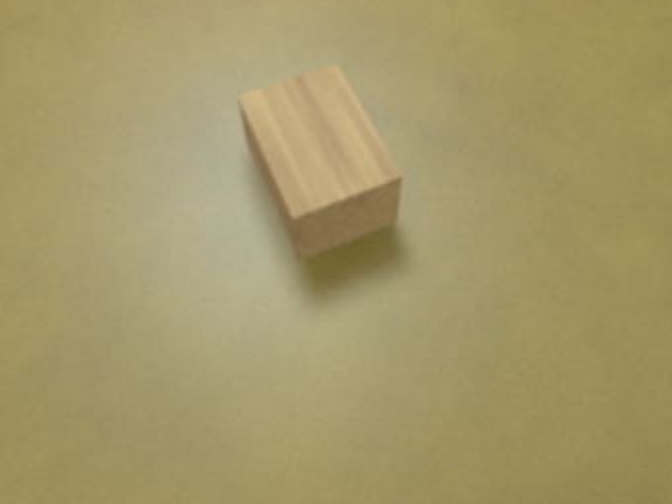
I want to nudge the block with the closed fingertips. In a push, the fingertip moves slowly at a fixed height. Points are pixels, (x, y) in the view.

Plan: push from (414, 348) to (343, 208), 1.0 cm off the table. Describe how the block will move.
It slides along with almost no turn.
